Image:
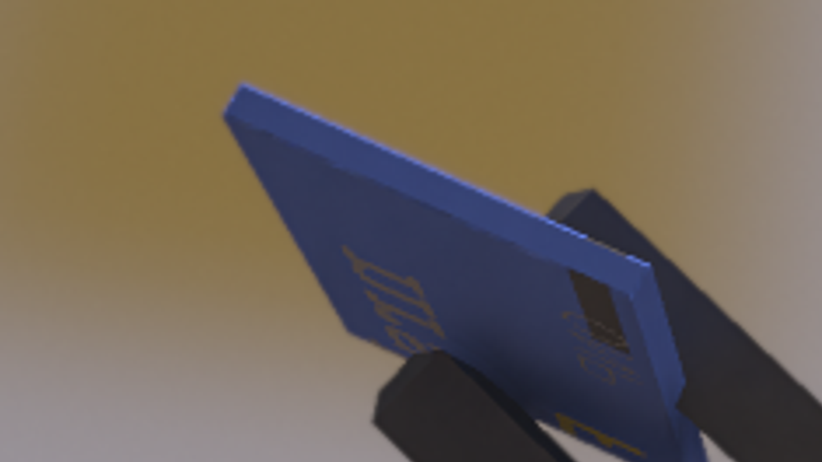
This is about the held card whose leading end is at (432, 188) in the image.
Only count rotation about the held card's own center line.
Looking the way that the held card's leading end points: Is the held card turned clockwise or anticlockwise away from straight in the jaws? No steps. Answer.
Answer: clockwise

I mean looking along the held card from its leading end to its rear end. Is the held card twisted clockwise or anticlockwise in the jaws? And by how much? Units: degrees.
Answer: anticlockwise, 19 degrees

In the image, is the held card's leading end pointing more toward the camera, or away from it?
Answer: toward

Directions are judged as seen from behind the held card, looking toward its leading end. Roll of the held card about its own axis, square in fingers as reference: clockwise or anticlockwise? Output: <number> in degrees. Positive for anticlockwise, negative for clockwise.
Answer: -19

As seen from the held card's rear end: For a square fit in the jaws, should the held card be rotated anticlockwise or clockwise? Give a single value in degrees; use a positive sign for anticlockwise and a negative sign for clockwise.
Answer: 19
